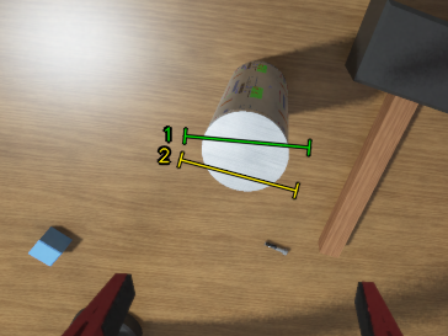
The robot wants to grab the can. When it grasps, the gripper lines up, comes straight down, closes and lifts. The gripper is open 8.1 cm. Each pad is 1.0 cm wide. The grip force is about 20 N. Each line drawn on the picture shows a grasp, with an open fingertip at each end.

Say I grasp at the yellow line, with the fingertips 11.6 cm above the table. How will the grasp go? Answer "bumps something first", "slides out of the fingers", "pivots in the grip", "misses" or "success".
slides out of the fingers
